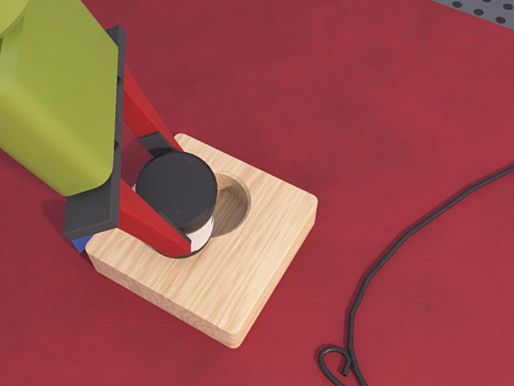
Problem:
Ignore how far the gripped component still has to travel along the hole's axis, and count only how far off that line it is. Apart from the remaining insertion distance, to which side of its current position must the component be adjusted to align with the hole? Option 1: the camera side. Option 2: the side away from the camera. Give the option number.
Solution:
2
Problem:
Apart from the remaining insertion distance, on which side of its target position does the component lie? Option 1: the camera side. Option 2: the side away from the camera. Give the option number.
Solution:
1
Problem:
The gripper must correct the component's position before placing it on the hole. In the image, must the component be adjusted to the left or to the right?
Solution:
To the right
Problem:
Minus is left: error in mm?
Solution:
-21 mm
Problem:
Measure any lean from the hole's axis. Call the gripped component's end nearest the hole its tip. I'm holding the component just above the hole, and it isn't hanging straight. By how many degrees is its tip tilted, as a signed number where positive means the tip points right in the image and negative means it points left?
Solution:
-4°
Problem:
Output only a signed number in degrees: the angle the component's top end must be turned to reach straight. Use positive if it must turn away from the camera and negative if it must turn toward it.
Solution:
15
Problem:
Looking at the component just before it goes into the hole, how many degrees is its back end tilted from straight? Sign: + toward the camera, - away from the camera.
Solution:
+15°
